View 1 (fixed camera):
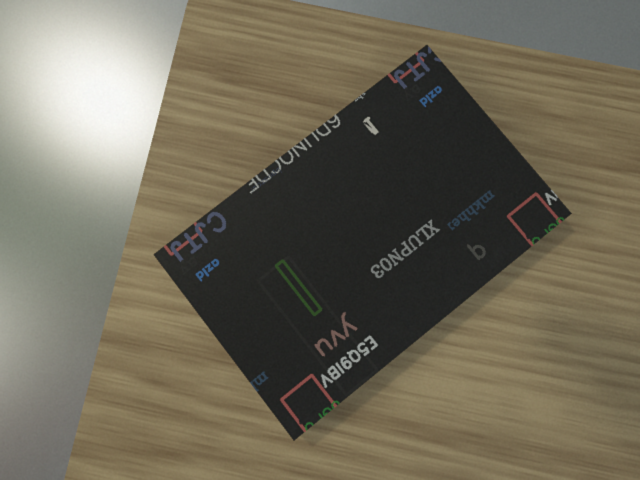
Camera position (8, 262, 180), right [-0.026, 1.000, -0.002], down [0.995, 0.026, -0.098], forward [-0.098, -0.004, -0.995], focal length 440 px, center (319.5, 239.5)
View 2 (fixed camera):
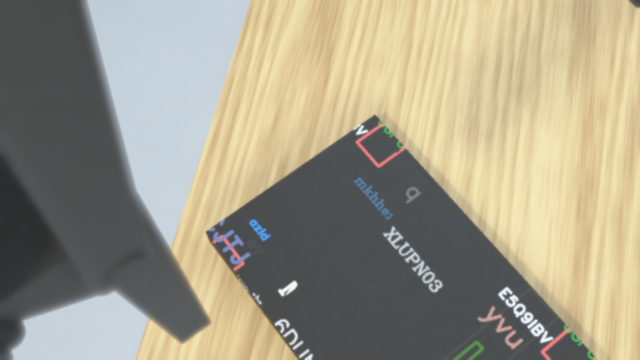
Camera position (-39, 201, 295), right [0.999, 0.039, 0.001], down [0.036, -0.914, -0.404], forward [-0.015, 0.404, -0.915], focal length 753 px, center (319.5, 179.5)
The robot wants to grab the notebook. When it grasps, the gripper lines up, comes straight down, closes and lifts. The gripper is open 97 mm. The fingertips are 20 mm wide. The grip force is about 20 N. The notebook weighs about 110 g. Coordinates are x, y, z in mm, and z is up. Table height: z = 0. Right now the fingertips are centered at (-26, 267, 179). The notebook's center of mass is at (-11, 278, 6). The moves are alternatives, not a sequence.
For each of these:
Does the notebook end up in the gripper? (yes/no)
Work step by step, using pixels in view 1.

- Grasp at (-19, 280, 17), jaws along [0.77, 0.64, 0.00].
Open fingertips: (289, 112) and (453, 313)
Their height above the table: 17 mm
Way in: clear.
Between the pads: nothing. They close 6 mm short of it.
Answer: no

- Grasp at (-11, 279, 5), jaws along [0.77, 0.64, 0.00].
Open fingertips: (289, 142) and (443, 331)
Their height above the table: 5 mm
Way in: clear.
The fingers overlap it by 6 mm from their tips.
Width at the pads: 87 mm
Once gripped, the pads press on it head-on.
Weight: about 110 g
Center of mass: (361, 235), 2 mm horizontally from the middle of where it's gripped
The pads can hold that.
Answer: yes

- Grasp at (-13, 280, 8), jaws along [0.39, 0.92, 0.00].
Open fingertips: (255, 178) and (481, 280)
Their height above the table: 8 mm
Way in: a finger hits the notebook at (507, 262).
Answer: no

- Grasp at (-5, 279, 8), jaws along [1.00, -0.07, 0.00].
Open fingertips: (353, 377) and (374, 130)
Their height above the table: 8 mm
Way in: a finger hits the notebook at (351, 112).
Answer: no

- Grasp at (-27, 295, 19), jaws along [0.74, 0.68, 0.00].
Open fingertips: (326, 93) and (501, 287)
Their height above the table: 19 mm
Way in: clear.
Between the pads: nothing. They close 7 mm short of it.
Answer: no
